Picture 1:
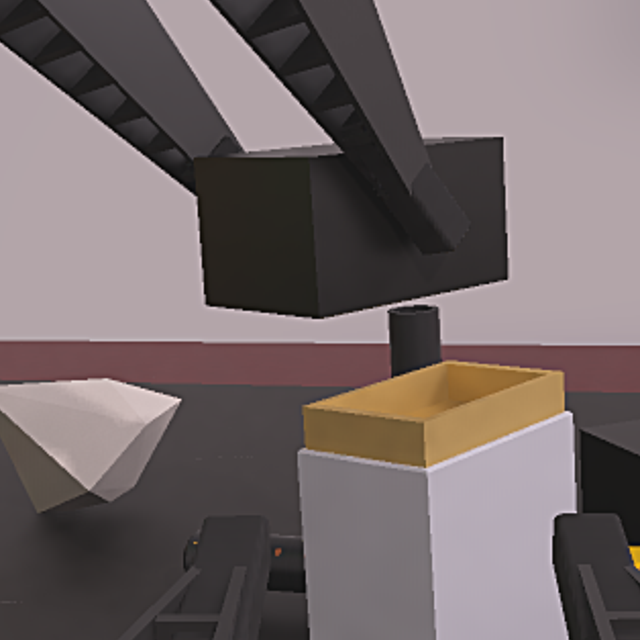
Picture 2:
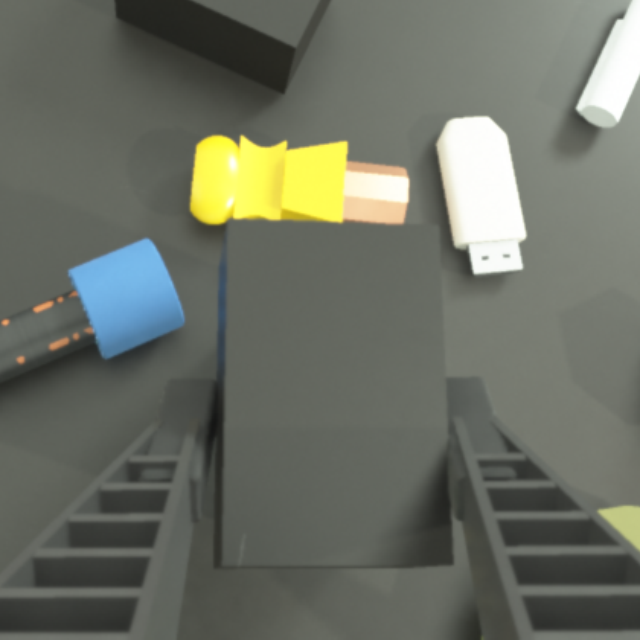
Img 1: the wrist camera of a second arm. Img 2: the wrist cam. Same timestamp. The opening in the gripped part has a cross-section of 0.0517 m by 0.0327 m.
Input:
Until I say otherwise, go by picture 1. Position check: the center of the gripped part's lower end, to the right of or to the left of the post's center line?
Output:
left

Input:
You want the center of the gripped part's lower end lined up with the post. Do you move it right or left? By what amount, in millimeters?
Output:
right, 15 mm

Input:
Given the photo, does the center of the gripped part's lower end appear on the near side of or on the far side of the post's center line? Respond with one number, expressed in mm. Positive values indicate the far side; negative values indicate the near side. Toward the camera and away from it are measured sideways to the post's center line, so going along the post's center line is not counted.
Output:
0

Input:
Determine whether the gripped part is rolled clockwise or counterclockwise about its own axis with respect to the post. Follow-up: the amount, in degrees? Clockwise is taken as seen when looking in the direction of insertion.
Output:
clockwise, 7 degrees
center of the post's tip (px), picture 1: (437, 388)
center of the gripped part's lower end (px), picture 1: (360, 292)
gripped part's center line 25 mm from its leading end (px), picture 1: (352, 172)
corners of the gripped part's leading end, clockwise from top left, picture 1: (205, 306), (393, 270), (508, 279), (319, 319)
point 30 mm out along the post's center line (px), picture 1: (429, 246)
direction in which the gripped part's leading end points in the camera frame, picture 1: [0.06, 0.98, 0.17]
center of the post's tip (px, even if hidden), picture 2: (349, 377)
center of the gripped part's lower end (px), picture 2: (312, 413)
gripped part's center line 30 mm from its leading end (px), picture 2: (336, 385)
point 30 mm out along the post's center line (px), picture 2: (376, 347)
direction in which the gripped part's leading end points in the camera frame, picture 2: [-0.12, 0.30, 0.95]
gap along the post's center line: 21 mm
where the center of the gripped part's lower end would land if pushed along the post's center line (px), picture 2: (298, 428)
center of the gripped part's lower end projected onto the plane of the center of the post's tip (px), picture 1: (366, 392)
